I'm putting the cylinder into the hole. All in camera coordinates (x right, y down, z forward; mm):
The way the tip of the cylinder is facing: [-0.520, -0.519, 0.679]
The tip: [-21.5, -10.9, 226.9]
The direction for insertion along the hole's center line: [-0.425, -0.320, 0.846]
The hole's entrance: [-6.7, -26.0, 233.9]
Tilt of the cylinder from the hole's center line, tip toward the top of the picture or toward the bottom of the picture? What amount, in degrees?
14 deg up
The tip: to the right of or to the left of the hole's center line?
Left
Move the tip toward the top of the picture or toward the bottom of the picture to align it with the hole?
Up
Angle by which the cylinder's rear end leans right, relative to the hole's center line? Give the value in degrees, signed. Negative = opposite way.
7
